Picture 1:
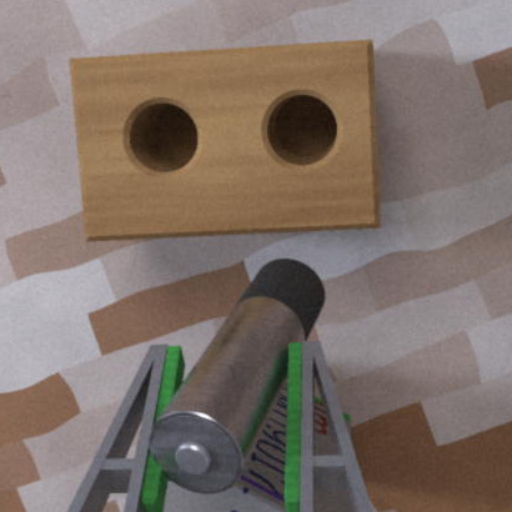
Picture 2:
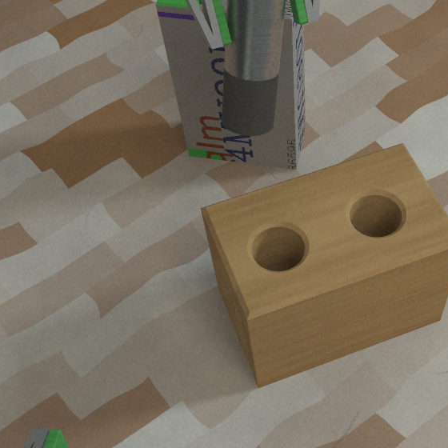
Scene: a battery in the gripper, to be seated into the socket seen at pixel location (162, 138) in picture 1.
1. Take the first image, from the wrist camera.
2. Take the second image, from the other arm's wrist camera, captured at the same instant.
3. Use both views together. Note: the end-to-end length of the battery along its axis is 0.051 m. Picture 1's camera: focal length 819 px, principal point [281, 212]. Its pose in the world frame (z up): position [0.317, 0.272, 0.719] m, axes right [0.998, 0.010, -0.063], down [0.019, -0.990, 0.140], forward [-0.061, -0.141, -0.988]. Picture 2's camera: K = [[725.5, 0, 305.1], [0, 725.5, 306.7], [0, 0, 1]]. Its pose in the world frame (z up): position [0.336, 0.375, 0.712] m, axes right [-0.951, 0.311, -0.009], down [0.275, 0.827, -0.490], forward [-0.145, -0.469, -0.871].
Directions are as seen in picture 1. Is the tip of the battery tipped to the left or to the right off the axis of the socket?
right
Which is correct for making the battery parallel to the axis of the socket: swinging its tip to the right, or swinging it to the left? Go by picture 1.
left
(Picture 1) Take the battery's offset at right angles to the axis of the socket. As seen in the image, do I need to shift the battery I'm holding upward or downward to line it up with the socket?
upward
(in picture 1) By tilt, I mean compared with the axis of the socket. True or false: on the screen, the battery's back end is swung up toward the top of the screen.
False
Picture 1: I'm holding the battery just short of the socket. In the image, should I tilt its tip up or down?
Down
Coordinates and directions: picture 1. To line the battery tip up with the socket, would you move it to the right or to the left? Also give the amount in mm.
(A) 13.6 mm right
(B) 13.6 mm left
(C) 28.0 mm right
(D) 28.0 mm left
D
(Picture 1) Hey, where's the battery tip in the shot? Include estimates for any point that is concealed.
[289, 290]
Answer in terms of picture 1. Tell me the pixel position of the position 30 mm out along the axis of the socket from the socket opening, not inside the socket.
[127, 146]
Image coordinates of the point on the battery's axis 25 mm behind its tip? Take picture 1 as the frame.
[249, 359]
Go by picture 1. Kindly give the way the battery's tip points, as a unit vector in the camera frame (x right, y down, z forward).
[0.28, -0.38, 0.88]
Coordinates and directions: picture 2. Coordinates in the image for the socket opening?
[376, 213]
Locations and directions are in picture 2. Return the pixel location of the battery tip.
[247, 123]
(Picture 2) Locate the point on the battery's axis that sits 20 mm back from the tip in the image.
[252, 53]
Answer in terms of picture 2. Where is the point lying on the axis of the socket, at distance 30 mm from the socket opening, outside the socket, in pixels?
[385, 139]
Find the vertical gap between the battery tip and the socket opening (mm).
16.8
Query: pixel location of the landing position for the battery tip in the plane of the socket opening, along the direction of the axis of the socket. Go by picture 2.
[252, 164]
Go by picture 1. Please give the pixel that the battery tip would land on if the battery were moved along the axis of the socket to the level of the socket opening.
[294, 272]
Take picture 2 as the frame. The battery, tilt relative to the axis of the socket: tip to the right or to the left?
left
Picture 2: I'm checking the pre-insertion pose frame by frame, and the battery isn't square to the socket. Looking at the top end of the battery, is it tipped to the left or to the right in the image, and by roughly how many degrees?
To the right, about 7°
